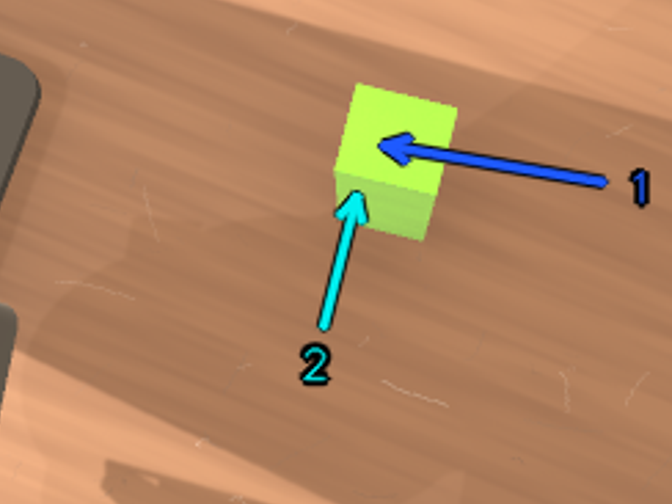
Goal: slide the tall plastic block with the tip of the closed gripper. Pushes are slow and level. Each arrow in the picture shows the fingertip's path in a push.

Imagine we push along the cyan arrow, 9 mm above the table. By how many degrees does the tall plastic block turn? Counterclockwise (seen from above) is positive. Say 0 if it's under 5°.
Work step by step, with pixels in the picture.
The push goes from [323, 326] to [356, 196].
In the picture, it goes mostly up.
The center of mass is at [392, 169]. Projected to the push's height, it's at [390, 190].
The push's line passes left of the center of mass.
Pushing up, left of the center of mass, turns it clockwise.
Answer: -37
